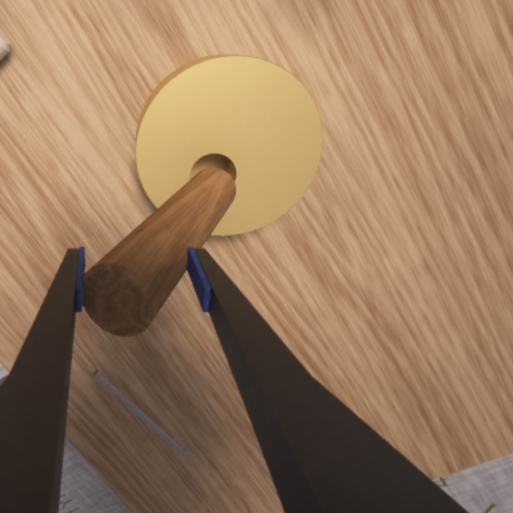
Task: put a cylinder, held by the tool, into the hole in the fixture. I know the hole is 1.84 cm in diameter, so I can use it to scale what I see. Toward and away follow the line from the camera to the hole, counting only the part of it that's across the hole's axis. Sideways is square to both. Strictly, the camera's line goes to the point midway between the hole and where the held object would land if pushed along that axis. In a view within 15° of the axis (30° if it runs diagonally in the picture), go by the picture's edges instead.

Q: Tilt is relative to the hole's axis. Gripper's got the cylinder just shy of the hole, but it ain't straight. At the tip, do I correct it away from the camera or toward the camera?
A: Toward
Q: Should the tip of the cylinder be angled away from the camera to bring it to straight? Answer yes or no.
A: no
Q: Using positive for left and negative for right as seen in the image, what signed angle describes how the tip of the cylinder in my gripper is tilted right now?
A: -18.1°
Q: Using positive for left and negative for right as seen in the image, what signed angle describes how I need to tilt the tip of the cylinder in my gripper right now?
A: 18.1°
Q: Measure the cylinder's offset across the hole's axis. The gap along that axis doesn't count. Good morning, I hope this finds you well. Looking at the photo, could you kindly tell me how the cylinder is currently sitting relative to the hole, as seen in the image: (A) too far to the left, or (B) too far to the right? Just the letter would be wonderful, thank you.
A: A
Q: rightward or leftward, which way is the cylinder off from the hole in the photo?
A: leftward
